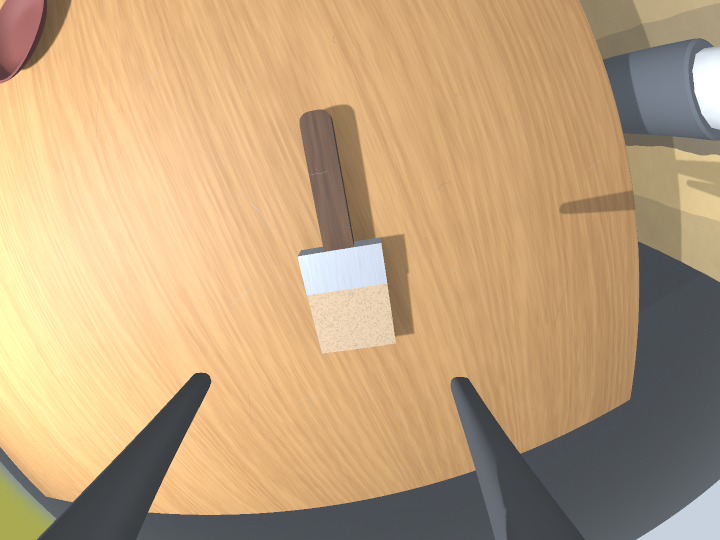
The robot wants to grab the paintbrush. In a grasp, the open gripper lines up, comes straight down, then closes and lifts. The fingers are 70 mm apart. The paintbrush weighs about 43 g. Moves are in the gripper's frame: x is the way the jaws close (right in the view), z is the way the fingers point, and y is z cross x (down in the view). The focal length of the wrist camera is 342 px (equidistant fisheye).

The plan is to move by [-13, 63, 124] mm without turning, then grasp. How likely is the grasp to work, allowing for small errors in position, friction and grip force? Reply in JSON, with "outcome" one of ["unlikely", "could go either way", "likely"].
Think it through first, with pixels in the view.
Open fingertips: [279, 340] and [380, 341]
Their height above the table: 8 mm
Way in: a finger hits the paintbrush at [381, 341].
Answer: {"outcome": "unlikely"}

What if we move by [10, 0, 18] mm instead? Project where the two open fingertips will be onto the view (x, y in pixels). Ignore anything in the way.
[257, 348] and [468, 347]

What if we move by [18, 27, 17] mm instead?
[289, 409] and [477, 405]
